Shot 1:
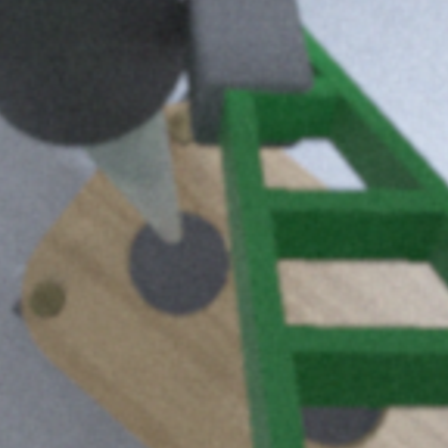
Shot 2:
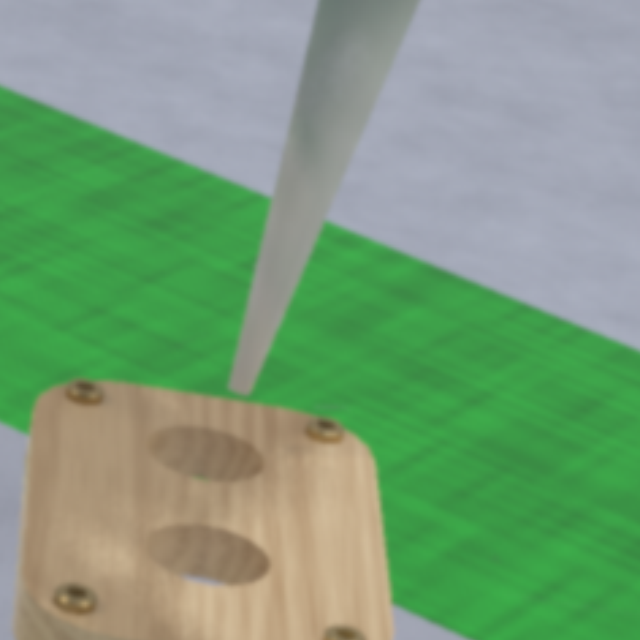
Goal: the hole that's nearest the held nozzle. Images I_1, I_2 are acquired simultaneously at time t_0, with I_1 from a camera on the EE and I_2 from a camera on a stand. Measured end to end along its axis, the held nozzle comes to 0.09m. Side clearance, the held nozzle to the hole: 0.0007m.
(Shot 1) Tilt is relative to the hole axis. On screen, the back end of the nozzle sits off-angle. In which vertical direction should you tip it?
Down
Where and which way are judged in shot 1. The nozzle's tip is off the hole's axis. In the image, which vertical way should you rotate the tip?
Up
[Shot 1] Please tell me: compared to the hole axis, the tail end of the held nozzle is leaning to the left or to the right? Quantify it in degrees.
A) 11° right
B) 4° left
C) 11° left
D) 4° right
B
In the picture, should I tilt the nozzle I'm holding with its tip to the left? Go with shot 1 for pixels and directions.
Yes
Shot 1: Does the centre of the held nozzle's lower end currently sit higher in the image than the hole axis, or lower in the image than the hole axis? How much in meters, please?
higher, 0.0031 m
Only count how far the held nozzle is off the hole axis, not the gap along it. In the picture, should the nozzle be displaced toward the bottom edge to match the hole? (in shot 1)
Yes
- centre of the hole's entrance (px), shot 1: [176, 261]
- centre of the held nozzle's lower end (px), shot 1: [172, 233]
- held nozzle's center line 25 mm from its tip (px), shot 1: [137, 161]
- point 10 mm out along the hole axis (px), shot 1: [170, 259]
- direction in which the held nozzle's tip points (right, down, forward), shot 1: [0.21, 0.48, 0.85]
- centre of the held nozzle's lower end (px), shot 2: [238, 391]
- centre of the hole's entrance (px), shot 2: [205, 453]
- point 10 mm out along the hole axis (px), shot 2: [222, 371]
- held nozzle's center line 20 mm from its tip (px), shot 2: [295, 219]
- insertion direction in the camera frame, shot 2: [-0.18, 0.91, 0.37]
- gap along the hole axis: 0.0071 m
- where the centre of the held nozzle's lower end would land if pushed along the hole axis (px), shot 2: [227, 449]
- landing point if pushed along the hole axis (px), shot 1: [175, 236]
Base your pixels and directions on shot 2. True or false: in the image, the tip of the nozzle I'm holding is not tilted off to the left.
False
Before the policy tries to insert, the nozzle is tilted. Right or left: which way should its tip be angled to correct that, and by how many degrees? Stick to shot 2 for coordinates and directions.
Right, 7 degrees
